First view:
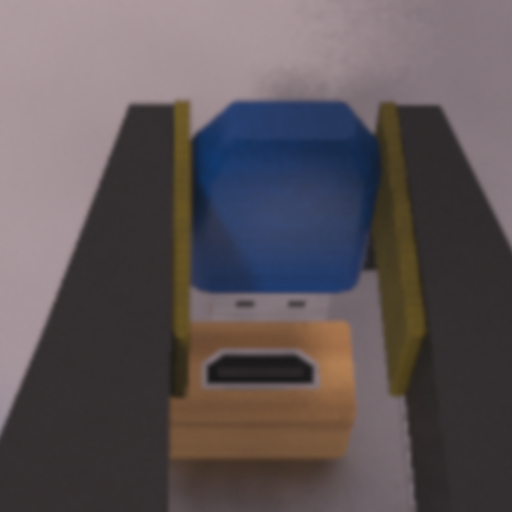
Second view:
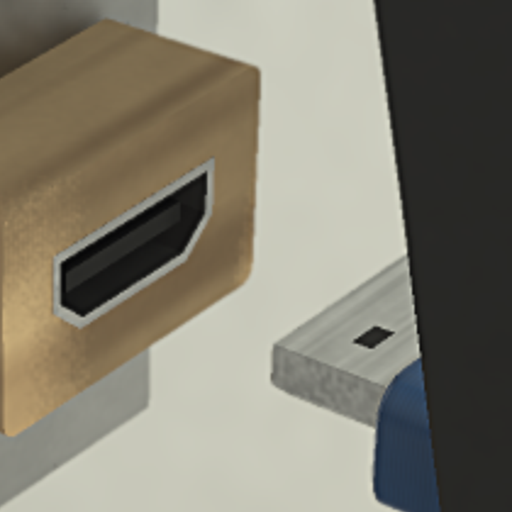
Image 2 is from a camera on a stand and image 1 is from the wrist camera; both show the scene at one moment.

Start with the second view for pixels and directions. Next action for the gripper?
It's lined up and straight, so slide it straight in.
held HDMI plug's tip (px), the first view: [268, 307]
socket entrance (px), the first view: [260, 369]
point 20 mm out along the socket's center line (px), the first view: [270, 286]
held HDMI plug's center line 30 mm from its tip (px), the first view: [286, 154]
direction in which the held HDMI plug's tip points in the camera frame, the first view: [0.00, 0.75, 0.66]
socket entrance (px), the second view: [133, 250]
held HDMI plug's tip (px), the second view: [340, 326]
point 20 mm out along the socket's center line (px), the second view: [408, 352]
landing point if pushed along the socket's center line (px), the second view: [134, 249]
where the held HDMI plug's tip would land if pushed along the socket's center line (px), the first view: [260, 369]
